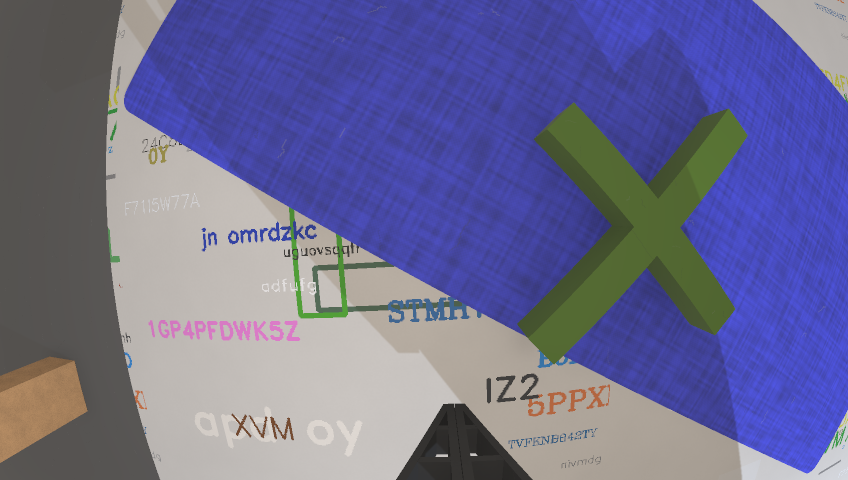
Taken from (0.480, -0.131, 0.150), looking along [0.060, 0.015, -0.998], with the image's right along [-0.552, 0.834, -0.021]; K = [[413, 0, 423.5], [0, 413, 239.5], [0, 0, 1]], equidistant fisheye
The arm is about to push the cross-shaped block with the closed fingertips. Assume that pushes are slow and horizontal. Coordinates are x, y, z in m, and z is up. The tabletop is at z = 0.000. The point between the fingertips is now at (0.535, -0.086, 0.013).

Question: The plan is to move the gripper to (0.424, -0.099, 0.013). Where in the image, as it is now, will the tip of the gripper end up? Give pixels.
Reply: (597, 136)

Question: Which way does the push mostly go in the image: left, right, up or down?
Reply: up

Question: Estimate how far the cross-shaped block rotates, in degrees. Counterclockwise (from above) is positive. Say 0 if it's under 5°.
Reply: -18
